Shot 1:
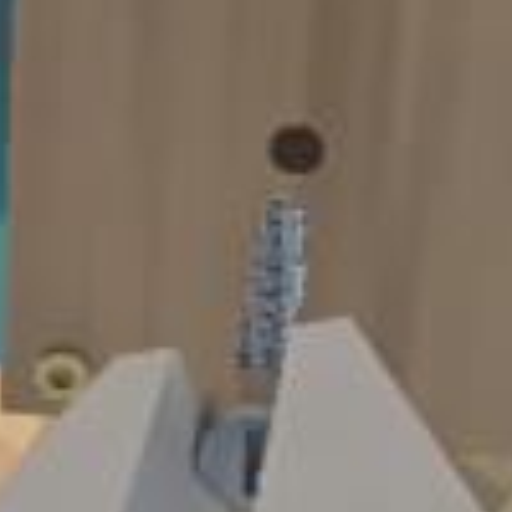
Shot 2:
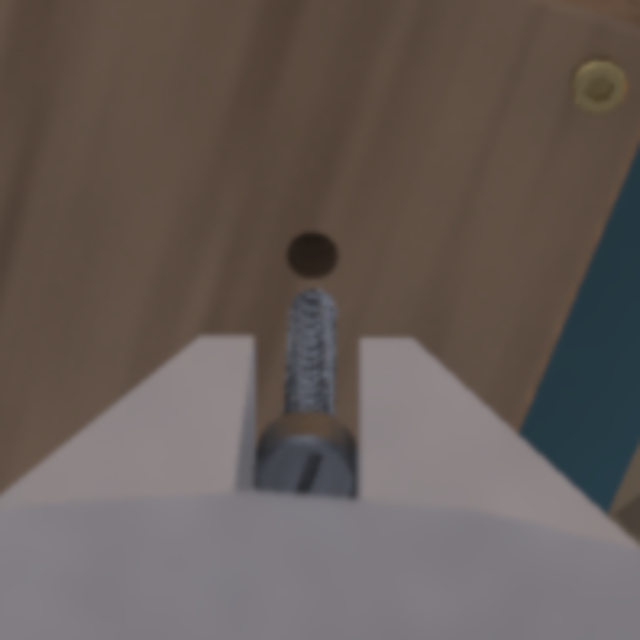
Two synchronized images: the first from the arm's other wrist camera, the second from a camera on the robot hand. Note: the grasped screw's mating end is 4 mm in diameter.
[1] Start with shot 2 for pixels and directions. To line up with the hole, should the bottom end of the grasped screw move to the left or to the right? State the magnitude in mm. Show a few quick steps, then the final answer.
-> Tip at (313, 308), hole at (312, 256)
Gap along the axis ≈ 10.1 mm
Pushed straight in, it lands at (315, 256)
Its miss has a component of 3.2 px to the right
Scale that way ≈ 11.41 px/mm
Offset = 3.2 / 11.41 = 0.3 mm
Answer: Left, 0.3 mm
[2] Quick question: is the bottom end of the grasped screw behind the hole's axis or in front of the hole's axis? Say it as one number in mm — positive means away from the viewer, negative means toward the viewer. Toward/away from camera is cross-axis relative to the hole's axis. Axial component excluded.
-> 0.0
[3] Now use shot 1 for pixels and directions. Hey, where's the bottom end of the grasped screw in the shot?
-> (284, 217)
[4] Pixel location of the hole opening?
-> (296, 149)
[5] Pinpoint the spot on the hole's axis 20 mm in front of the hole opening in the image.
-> (278, 292)
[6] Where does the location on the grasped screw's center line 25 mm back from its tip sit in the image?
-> (256, 430)
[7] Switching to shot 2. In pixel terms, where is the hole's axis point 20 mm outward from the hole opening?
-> (307, 363)
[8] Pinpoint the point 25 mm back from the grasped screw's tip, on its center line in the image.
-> (306, 461)
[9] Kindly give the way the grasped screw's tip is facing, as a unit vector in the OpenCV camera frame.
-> [0.01, -0.51, 0.86]
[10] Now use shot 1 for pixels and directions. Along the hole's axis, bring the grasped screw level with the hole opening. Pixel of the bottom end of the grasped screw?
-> (292, 149)
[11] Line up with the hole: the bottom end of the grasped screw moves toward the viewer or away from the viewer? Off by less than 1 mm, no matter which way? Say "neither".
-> neither
